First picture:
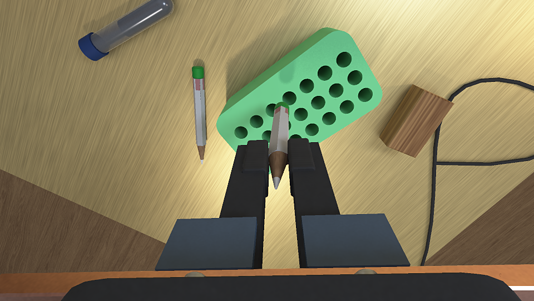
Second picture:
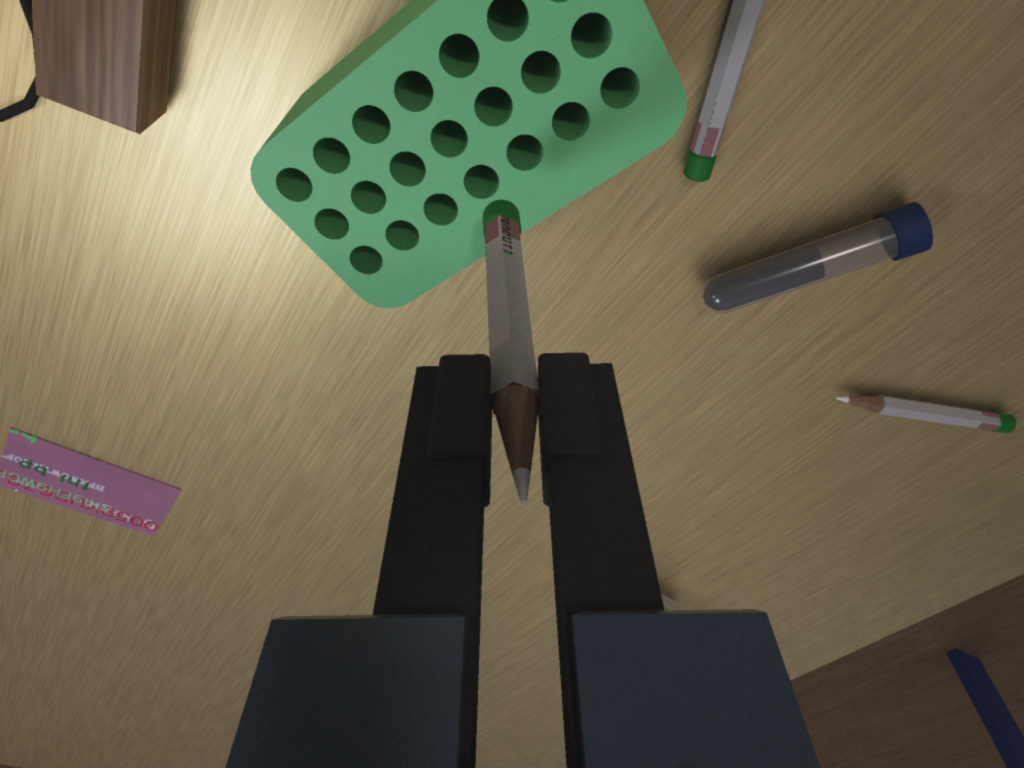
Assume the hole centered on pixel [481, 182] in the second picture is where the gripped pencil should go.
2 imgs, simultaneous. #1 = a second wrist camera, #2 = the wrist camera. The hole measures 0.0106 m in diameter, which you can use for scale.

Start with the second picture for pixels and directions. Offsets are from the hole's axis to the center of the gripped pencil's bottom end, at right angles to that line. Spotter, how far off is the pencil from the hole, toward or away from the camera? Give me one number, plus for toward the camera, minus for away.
+0.9 mm

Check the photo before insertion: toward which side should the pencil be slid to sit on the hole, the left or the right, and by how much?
The left, 5.8 mm

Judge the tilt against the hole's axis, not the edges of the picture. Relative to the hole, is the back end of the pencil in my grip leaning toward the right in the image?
Yes

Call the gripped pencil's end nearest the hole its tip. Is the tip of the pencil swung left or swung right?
It's swung left.

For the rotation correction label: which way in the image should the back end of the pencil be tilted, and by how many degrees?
Left, 2°
